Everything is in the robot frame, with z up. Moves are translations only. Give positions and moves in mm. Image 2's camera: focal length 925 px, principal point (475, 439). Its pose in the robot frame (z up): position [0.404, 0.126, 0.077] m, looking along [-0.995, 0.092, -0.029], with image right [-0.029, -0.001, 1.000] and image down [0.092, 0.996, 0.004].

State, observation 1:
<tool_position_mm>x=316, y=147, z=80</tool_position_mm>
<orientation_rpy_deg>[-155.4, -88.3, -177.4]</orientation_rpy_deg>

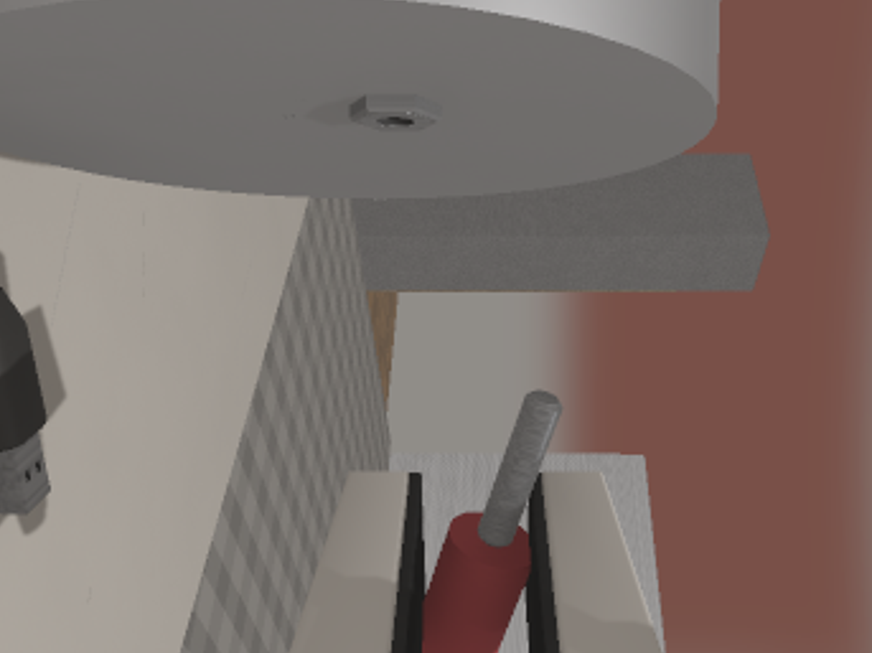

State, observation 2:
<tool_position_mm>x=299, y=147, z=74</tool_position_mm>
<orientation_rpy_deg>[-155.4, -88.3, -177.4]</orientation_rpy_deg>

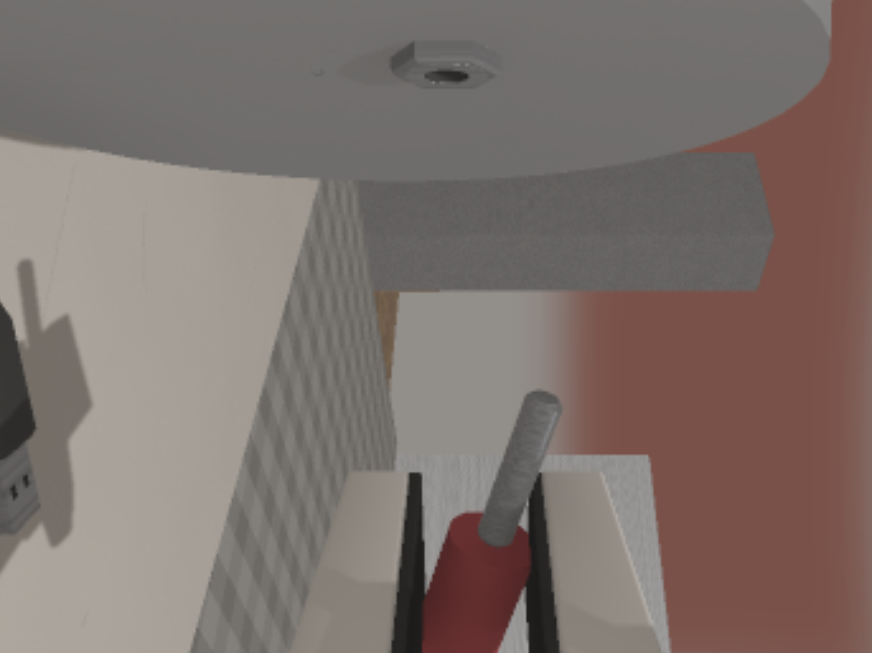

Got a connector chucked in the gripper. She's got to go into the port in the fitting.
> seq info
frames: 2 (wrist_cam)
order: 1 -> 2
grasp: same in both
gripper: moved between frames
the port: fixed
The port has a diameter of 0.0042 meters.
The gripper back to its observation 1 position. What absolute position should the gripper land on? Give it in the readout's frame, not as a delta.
x=316, y=147, z=80
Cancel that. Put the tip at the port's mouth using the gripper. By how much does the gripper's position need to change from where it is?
x=4, y=-30, z=-10
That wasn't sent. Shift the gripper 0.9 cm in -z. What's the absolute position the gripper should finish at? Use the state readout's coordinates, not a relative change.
x=299, y=147, z=65
